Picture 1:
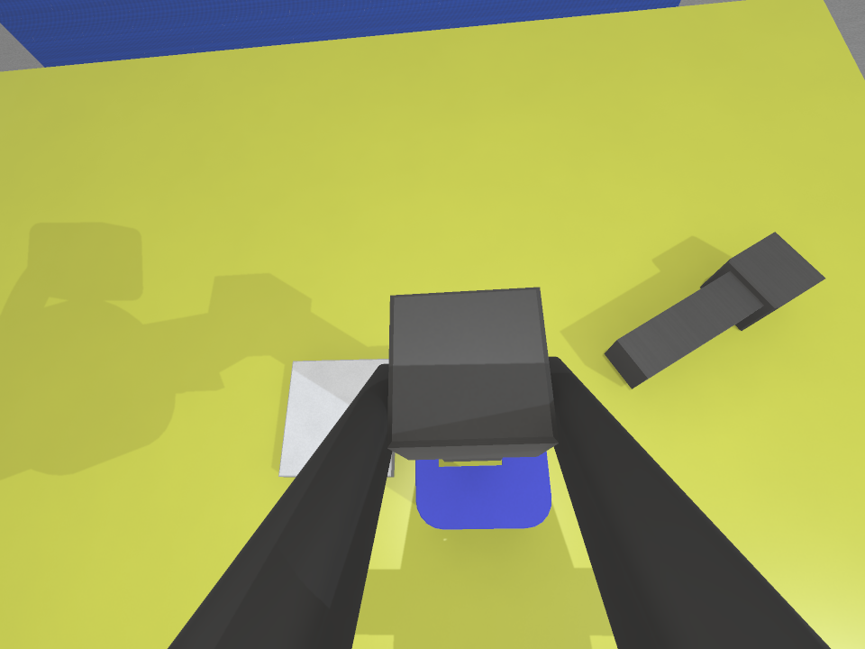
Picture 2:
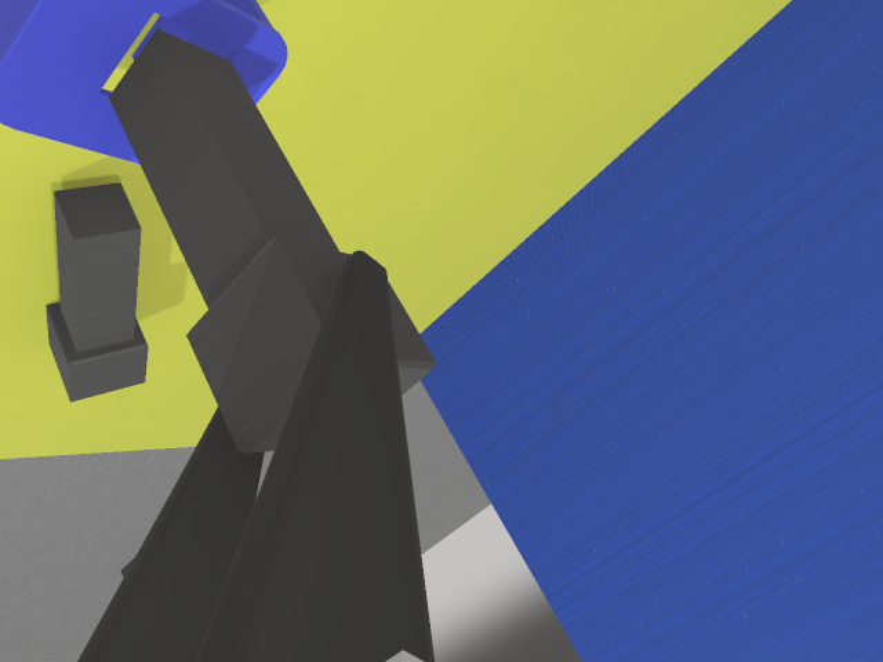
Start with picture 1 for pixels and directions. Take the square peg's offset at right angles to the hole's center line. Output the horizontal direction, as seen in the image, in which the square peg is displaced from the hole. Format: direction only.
right
